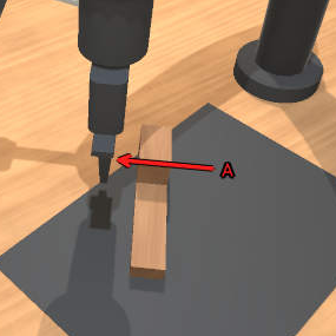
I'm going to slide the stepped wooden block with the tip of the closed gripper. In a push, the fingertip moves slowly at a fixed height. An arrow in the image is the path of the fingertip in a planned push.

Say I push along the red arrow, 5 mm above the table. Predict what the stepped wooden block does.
It slides, and turns counterclockwise by about 35° (seen from above).
